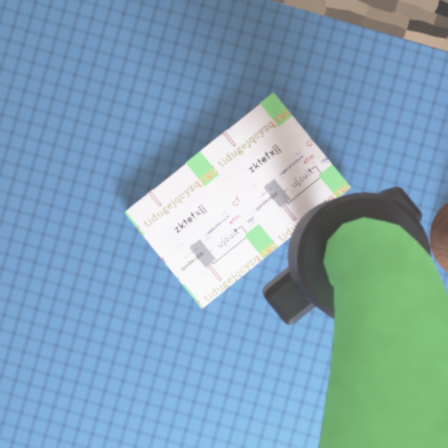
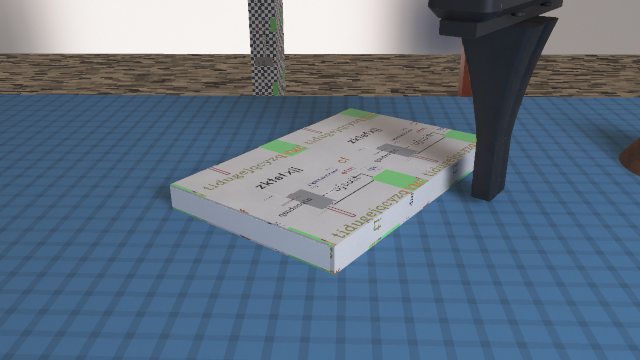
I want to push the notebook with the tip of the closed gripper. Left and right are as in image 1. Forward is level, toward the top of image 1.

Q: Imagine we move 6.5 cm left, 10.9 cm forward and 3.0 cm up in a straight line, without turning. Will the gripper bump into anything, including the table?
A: Yes.
